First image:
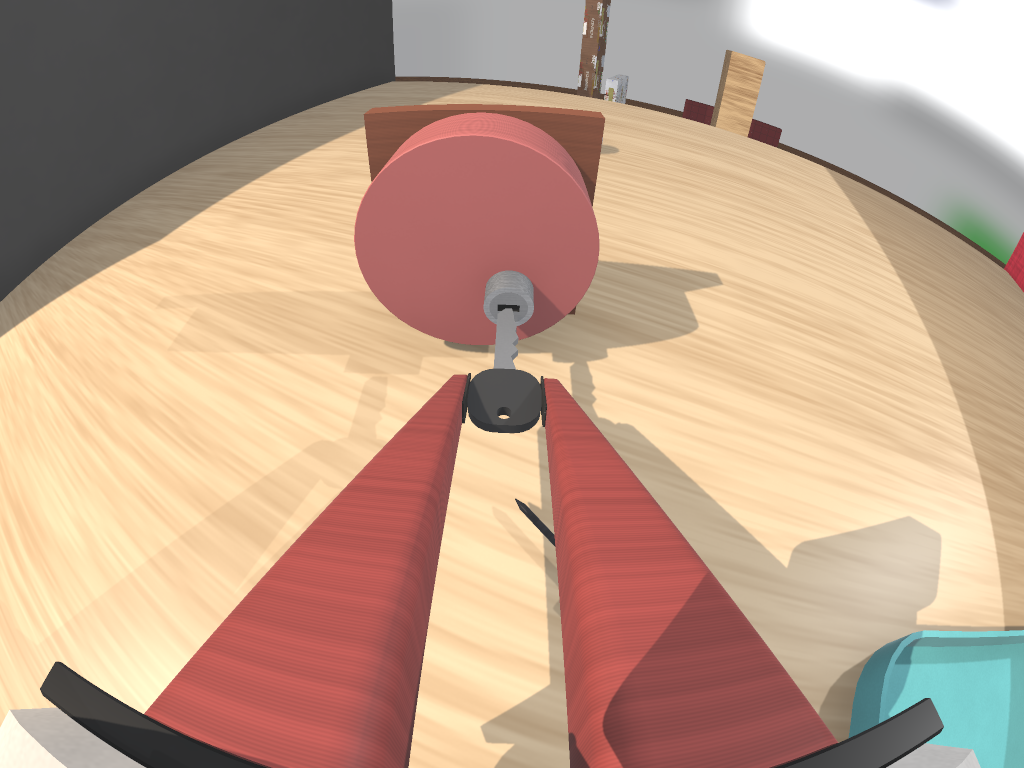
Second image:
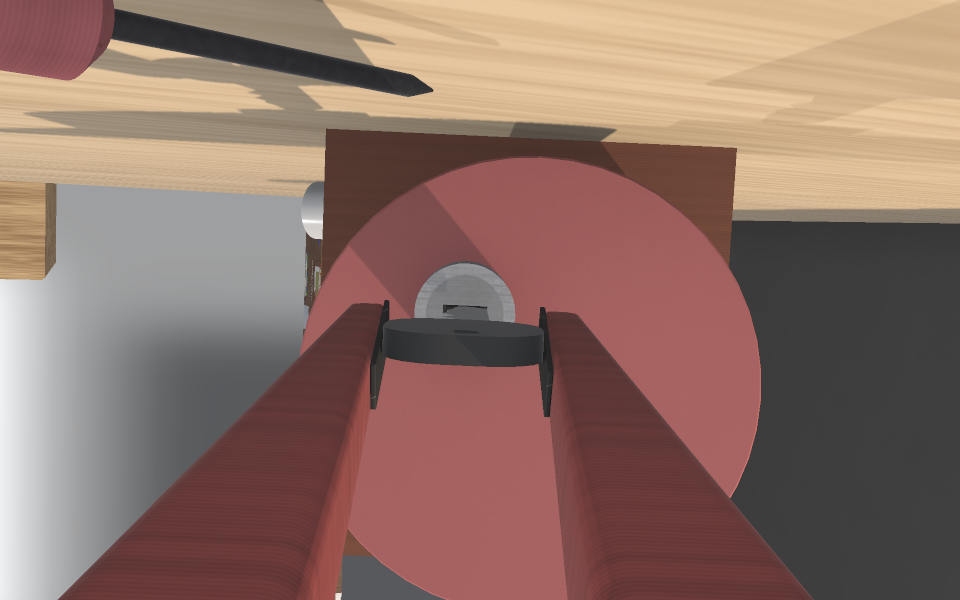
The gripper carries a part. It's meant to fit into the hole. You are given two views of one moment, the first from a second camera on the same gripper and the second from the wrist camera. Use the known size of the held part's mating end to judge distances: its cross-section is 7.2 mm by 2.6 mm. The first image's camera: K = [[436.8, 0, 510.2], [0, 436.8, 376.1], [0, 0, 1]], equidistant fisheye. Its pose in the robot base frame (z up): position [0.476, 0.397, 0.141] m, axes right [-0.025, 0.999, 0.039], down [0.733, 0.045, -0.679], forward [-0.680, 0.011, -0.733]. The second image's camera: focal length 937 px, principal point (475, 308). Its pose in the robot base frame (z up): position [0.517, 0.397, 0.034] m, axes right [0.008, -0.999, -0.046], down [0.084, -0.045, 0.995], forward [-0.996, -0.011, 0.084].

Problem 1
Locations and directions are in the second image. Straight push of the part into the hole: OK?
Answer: Yes. It's lined up and straight, so push it straight in.
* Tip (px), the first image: (508, 311)
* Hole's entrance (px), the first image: (508, 308)
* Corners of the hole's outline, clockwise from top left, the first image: (497, 304), (519, 305), (519, 311), (497, 310)
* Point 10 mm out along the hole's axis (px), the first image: (507, 327)
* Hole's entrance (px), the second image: (464, 313)
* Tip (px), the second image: (464, 314)
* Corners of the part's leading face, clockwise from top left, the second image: (458, 306), (471, 306), (470, 322), (457, 321)
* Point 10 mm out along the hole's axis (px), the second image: (464, 319)
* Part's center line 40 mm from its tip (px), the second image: (463, 341)
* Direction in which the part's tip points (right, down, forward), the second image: [-0.01, -0.08, 1.00]
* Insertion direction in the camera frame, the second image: [-0.01, -0.08, 1.00]
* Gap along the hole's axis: 1.7 mm
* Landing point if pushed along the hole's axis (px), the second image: (464, 313)
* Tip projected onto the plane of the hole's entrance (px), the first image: (508, 308)
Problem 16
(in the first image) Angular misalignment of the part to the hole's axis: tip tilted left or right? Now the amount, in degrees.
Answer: 0 degrees
